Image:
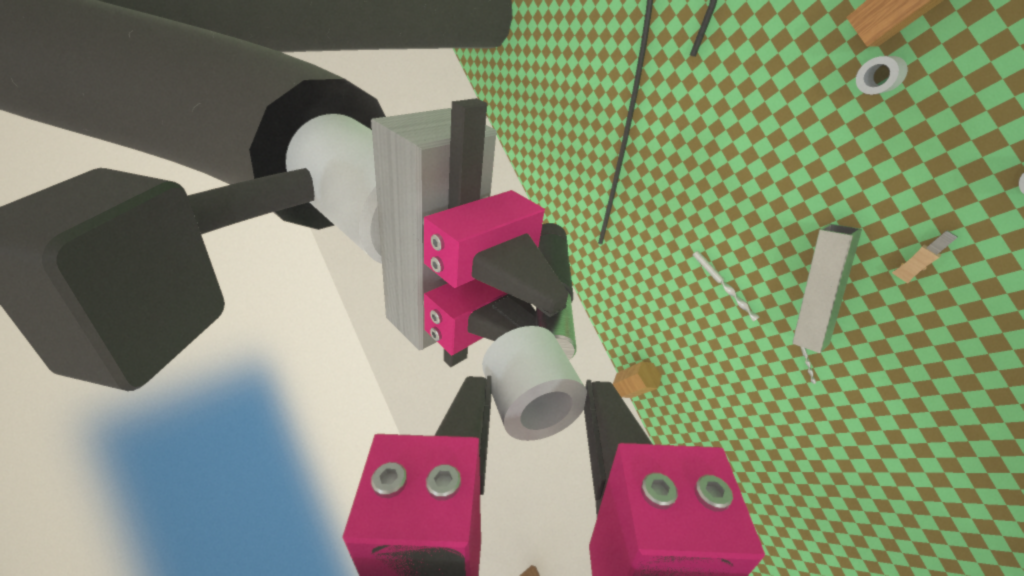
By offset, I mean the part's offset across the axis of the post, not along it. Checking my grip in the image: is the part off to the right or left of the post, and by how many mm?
Left, 9.9 mm
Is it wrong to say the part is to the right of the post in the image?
Yes
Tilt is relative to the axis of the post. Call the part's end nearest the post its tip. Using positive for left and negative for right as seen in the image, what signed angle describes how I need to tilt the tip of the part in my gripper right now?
-20.4°
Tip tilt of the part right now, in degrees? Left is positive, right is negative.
+20.4°
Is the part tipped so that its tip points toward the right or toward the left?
Its tip points toward the left.
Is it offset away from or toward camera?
Toward
